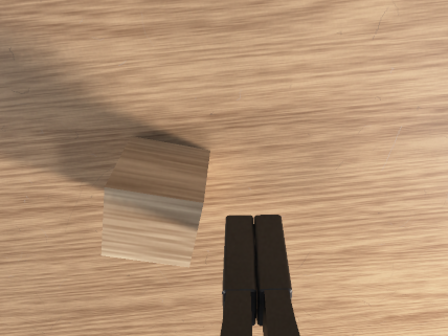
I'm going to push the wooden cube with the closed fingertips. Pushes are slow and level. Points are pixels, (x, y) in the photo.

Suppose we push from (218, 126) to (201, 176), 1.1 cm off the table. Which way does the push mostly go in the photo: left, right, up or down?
down

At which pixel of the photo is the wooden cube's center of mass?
(159, 199)

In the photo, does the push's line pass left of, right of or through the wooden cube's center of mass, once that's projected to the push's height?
Right of it

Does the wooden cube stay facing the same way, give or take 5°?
No
